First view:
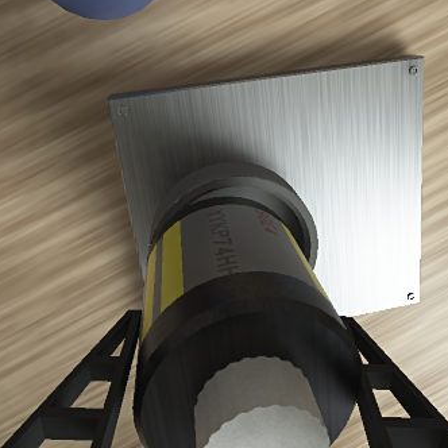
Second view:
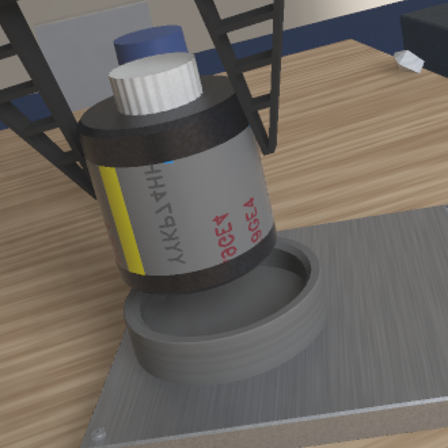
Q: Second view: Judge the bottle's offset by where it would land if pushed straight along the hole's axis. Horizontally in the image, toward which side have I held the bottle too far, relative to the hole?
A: The left.
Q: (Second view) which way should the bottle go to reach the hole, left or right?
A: right
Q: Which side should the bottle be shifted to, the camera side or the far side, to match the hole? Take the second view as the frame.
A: The camera side, 6.2 mm.
